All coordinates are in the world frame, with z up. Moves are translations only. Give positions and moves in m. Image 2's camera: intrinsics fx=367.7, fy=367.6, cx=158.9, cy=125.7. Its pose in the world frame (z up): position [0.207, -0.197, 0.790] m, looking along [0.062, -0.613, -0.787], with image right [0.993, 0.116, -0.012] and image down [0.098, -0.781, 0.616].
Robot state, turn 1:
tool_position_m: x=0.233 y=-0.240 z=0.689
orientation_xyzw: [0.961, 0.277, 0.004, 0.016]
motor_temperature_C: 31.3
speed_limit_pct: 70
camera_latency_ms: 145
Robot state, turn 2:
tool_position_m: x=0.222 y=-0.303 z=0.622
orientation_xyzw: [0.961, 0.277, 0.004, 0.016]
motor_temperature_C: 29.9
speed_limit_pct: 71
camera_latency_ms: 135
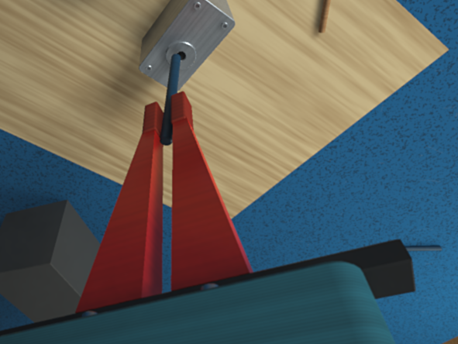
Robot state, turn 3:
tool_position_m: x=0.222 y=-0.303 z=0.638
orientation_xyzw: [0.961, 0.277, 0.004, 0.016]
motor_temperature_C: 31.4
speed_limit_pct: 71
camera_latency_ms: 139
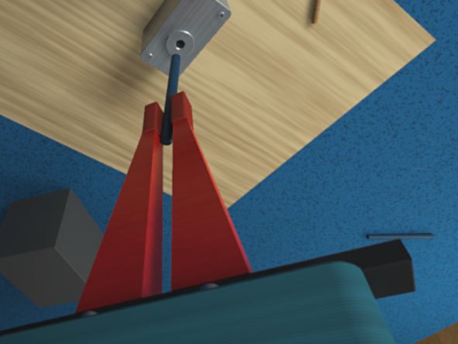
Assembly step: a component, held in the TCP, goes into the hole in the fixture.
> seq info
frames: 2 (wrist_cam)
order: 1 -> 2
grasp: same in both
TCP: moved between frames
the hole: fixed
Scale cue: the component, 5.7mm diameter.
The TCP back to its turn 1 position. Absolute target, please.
x=0.233 y=-0.240 z=0.689

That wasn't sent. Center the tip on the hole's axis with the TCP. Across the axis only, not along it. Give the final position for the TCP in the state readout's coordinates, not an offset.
x=0.225 y=-0.304 z=0.638
